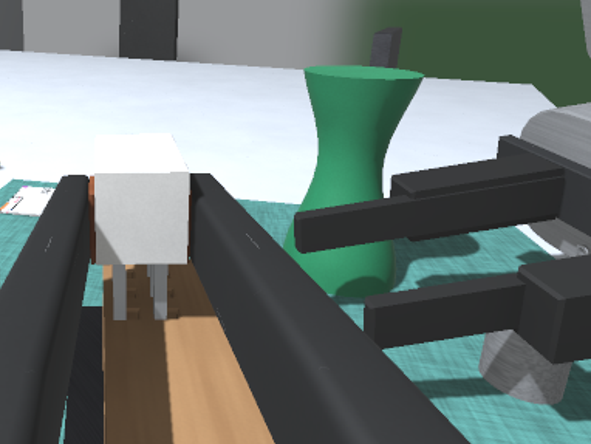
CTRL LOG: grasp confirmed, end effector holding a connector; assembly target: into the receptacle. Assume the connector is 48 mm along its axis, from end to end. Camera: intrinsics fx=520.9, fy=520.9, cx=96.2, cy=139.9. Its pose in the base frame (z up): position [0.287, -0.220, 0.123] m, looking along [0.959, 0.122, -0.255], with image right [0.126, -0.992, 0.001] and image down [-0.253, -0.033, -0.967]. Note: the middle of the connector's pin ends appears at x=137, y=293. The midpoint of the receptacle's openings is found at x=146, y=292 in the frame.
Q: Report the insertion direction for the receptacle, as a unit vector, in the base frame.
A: [0.00, 0.00, -1.00]
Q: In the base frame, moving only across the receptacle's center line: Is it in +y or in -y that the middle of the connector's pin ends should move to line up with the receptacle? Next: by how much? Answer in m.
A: 0.003 m -y
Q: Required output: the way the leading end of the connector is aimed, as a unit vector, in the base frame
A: [0.02, -0.02, -1.00]
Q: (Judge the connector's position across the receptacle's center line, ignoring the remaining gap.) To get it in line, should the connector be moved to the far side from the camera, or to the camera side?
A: To the far side from the camera, 2 mm.
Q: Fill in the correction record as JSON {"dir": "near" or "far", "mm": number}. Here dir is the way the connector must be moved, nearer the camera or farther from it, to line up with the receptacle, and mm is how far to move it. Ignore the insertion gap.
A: {"dir": "far", "mm": 2}
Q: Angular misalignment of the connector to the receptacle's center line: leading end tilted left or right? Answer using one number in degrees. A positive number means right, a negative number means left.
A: 1
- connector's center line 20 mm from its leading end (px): x=137, y=237
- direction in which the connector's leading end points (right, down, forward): [0.02, 0.96, 0.28]
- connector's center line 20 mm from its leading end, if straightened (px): x=138, y=236
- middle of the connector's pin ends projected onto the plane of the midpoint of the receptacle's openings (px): x=137, y=295
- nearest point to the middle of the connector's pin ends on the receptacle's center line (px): x=147, y=290
